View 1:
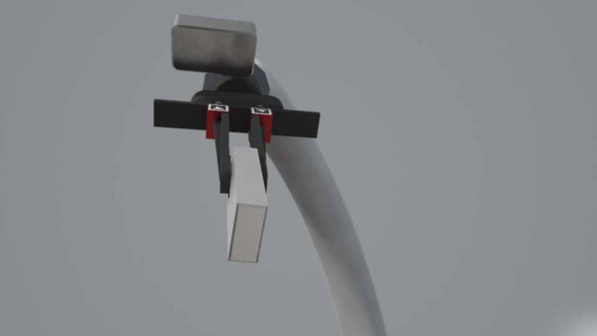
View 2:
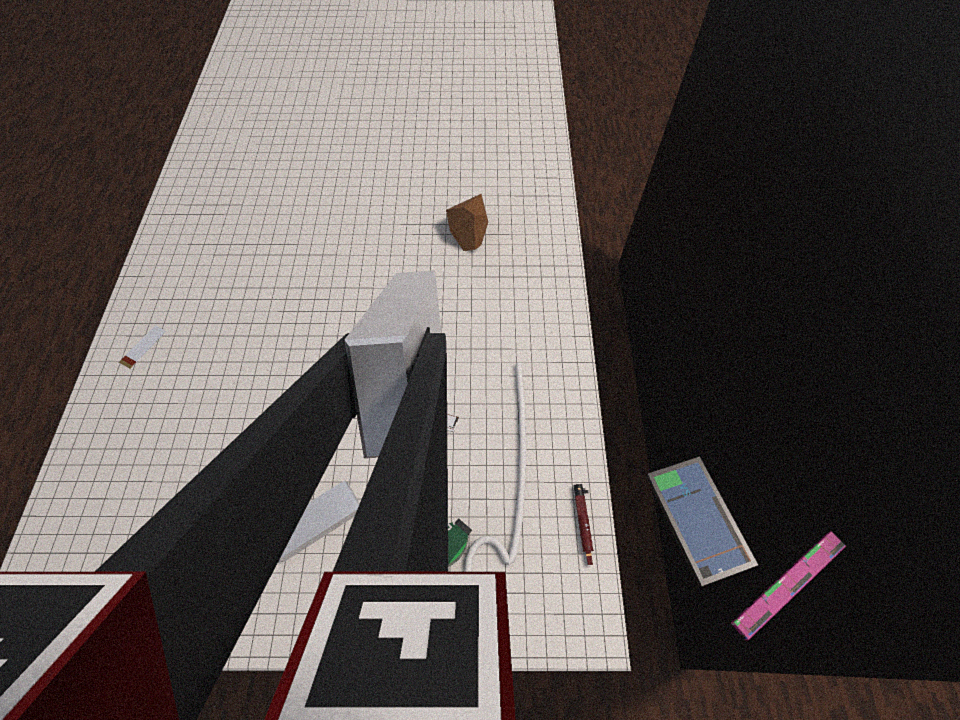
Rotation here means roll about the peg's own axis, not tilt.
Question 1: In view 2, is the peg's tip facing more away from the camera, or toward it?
Away
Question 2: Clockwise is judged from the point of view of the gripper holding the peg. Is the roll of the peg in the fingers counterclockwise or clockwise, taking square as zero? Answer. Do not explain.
Counterclockwise
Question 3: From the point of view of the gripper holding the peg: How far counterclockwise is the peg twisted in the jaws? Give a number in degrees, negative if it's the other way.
4.1
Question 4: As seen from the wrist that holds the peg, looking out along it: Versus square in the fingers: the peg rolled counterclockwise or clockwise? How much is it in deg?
Counterclockwise, 4.1°
